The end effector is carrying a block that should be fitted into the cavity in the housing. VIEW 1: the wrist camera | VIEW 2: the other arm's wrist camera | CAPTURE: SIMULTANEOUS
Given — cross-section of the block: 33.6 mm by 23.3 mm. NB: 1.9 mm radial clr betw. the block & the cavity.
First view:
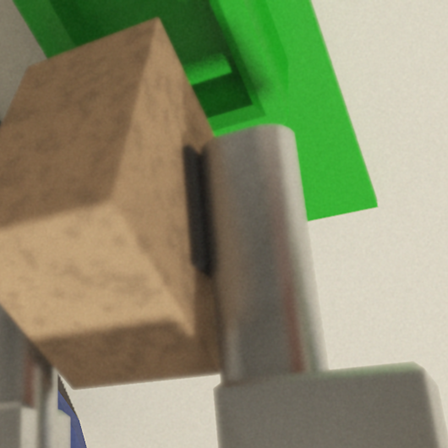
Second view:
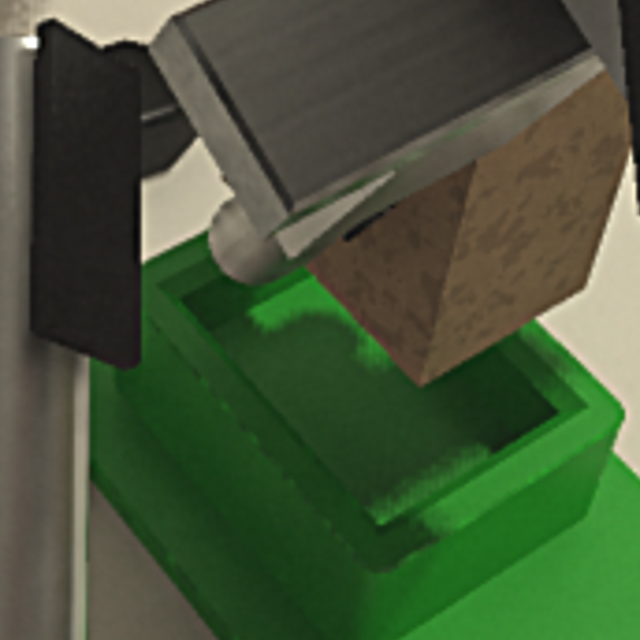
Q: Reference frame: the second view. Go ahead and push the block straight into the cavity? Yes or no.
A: Yes. It's lined up and straight, so guide it straight in.
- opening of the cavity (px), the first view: [149, 54]
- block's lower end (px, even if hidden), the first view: [135, 123]
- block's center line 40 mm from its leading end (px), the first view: [89, 306]
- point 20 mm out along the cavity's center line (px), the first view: [133, 117]
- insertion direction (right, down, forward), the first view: [0.22, -0.70, 0.68]
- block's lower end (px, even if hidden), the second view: [399, 235]
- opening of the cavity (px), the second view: [368, 344]
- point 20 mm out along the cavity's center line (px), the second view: [393, 232]
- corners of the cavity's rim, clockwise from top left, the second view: [179, 287], [356, 194], [564, 402], [382, 515]
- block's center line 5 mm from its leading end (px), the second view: [406, 204]
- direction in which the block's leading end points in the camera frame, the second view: [-0.06, 0.68, 0.73]
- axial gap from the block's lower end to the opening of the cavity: 20.5 mm
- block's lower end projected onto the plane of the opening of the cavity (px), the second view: [373, 349]
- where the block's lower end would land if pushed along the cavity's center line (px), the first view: [151, 58]
